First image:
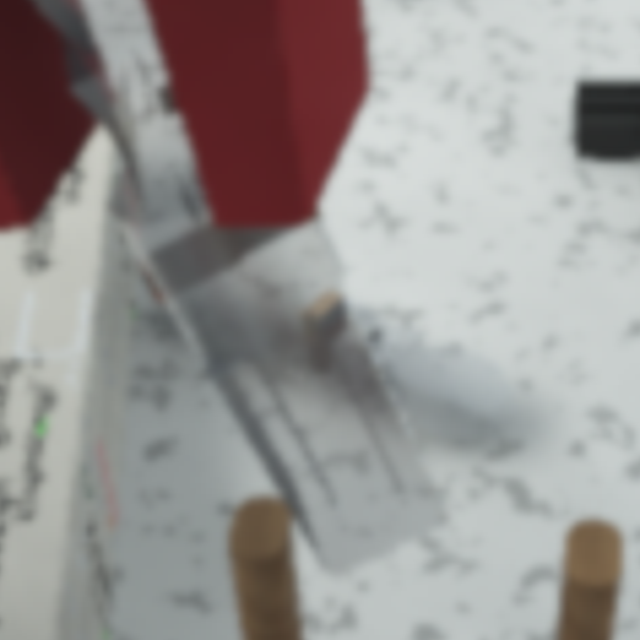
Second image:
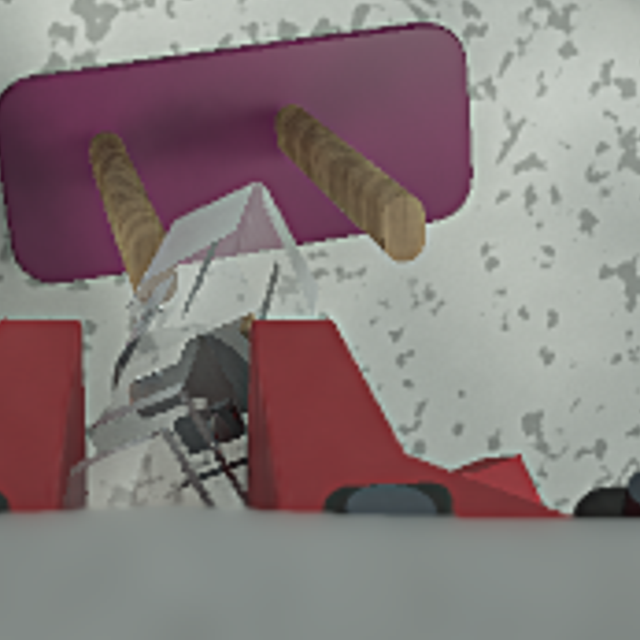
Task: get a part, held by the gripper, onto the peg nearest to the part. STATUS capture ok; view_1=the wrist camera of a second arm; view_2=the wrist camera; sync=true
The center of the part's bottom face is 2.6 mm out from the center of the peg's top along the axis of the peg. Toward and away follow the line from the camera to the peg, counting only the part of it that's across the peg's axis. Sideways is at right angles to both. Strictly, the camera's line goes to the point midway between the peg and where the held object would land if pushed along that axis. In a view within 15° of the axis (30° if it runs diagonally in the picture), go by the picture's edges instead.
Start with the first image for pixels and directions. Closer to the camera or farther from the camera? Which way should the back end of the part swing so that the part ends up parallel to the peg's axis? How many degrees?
Closer, 4 deg
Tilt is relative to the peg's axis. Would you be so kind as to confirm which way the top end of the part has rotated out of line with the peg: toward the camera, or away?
Away
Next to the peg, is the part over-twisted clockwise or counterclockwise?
counterclockwise
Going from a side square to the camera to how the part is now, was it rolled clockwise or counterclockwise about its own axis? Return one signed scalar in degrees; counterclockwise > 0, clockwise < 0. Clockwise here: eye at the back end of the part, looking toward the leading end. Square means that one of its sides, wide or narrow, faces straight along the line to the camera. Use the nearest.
-4
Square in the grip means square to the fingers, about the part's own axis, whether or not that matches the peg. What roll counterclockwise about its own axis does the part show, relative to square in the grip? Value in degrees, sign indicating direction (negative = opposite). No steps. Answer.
29
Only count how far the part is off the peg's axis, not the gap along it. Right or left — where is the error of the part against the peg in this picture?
Right
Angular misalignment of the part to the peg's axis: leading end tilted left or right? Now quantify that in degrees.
Right, 19 deg
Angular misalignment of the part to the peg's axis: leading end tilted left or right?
Right
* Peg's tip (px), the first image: (258, 525)
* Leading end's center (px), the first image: (372, 503)
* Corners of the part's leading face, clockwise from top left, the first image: (297, 484), (411, 430), (454, 524), (329, 582)
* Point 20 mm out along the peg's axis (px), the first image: (232, 322)
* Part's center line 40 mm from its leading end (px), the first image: (127, 40)
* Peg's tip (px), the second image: (153, 271)
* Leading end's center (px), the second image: (246, 256)
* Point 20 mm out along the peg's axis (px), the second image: (184, 348)
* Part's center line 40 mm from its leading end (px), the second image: (170, 469)
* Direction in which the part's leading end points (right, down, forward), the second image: [0.19, -0.27, 0.94]
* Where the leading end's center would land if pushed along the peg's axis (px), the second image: (241, 248)
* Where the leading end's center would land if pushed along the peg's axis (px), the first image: (373, 526)
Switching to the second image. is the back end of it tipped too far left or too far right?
left
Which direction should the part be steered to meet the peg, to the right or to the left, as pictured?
It should be steered to the left.
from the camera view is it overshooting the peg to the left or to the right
to the right
